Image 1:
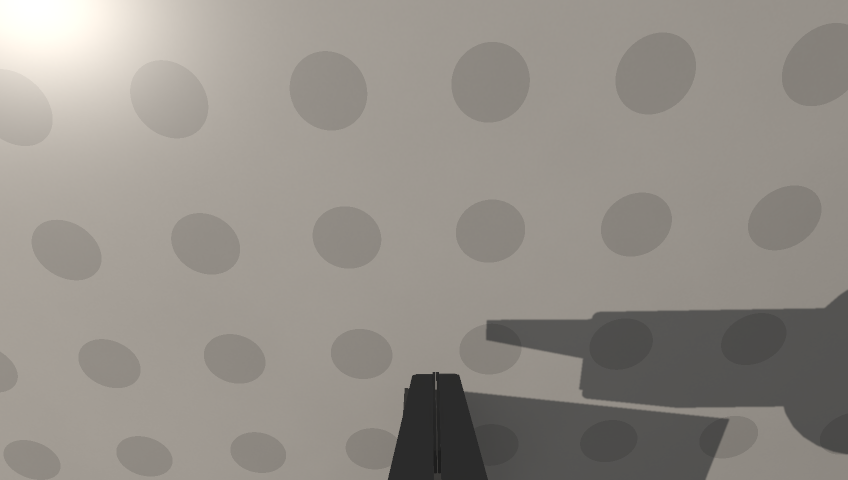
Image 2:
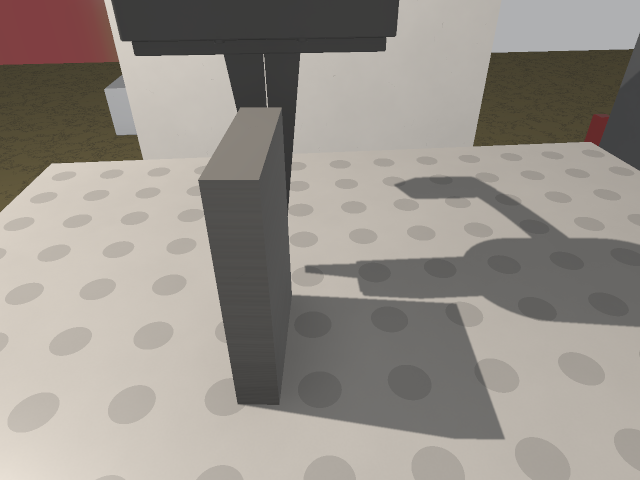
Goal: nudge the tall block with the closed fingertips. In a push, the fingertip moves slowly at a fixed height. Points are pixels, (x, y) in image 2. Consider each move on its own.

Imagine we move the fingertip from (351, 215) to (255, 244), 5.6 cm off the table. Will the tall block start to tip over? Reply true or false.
true

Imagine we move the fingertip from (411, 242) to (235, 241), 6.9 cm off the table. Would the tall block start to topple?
Yes
